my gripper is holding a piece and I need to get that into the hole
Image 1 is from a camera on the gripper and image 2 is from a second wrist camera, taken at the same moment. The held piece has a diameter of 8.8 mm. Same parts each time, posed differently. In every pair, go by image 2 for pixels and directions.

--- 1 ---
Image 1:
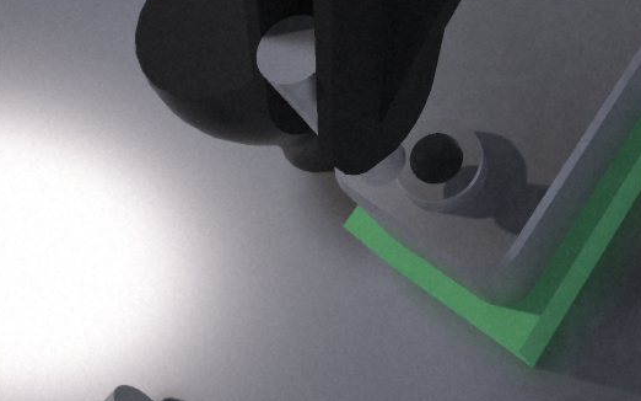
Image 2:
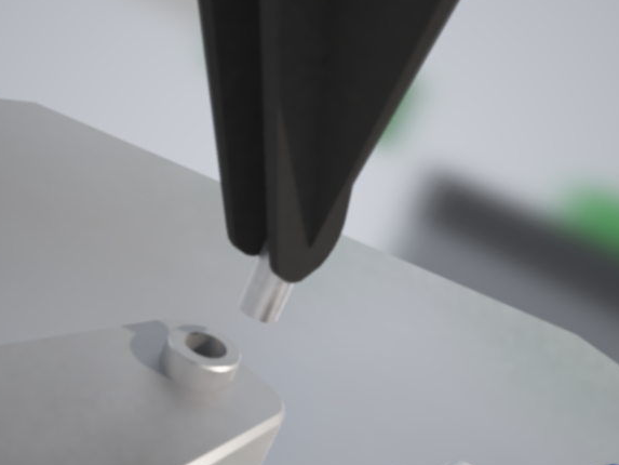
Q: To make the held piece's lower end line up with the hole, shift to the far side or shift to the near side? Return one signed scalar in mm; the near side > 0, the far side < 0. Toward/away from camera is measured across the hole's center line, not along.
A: 3.7
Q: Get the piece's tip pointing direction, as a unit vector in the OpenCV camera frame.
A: [-0.41, 0.89, 0.20]

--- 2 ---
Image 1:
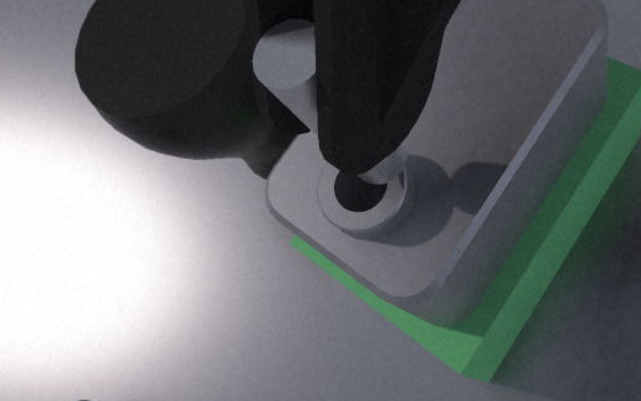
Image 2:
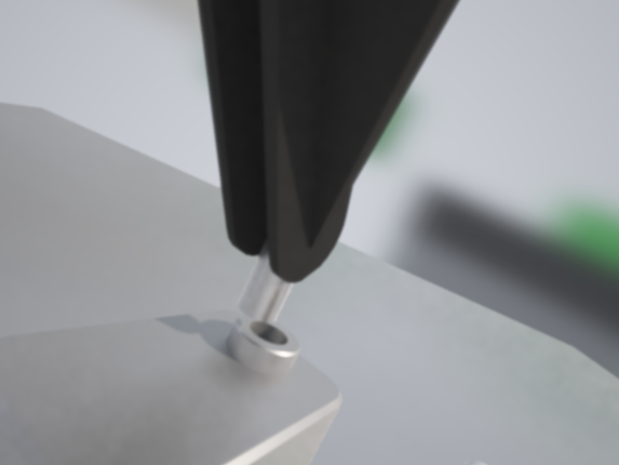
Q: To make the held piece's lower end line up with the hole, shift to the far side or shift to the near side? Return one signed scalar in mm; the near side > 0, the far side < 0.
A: -3.3
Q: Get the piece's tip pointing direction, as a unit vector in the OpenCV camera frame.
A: [-0.42, 0.89, 0.17]

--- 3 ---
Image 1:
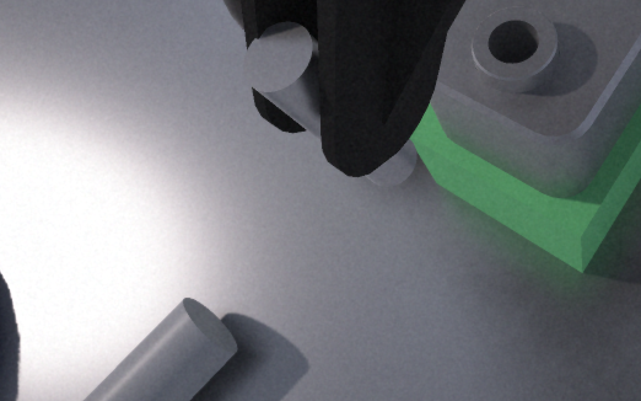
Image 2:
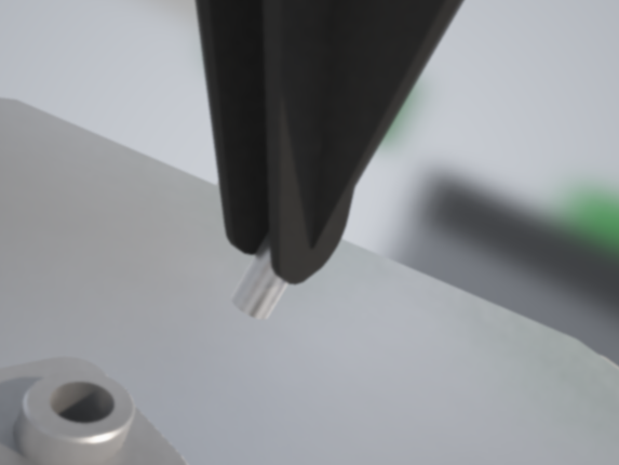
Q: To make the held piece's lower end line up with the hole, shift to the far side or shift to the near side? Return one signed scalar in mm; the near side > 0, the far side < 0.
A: 25.4
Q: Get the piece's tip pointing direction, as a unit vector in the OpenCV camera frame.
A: [-0.50, 0.85, 0.17]

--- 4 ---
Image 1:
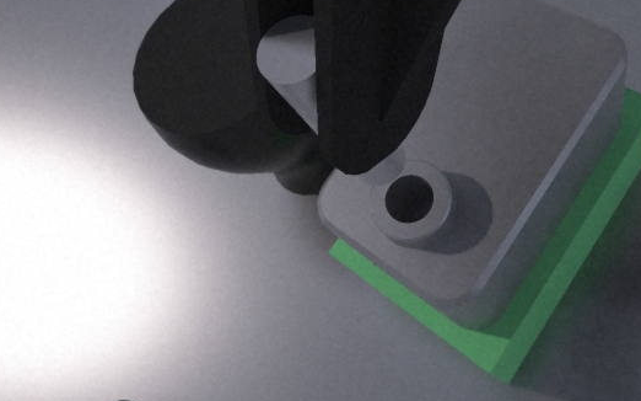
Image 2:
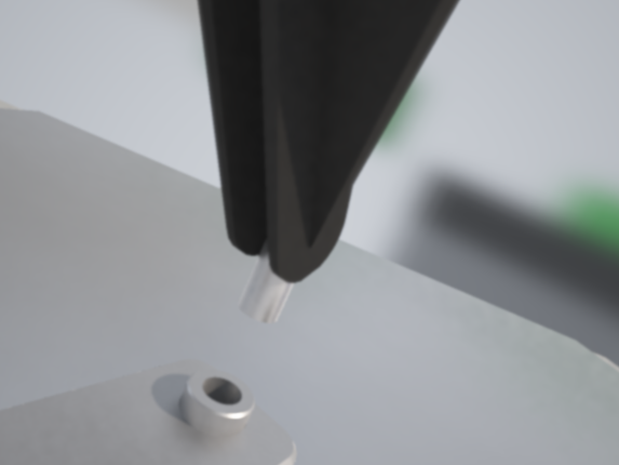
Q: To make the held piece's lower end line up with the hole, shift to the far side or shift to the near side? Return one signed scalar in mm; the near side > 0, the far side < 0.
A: 0.0
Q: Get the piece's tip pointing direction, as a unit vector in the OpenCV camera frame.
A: [-0.41, 0.89, 0.20]
